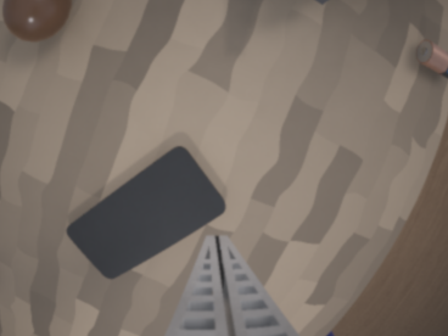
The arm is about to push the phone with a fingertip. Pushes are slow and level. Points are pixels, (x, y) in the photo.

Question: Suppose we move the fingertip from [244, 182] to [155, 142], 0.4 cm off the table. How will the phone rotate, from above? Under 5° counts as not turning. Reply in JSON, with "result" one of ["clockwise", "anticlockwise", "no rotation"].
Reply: {"result": "anticlockwise"}

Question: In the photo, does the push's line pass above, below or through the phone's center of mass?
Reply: Above it
